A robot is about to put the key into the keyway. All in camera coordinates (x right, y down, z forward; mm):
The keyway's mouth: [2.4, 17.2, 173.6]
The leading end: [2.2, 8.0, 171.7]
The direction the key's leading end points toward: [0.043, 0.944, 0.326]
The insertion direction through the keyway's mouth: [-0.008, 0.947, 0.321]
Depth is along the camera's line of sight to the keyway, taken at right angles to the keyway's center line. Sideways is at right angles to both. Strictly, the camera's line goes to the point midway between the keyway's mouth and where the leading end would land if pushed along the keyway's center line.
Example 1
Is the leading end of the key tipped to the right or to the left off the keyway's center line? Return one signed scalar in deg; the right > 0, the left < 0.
+3
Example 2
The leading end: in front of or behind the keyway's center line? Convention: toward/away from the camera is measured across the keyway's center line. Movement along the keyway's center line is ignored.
behind
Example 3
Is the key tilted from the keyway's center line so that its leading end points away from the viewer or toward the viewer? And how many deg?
0 degrees
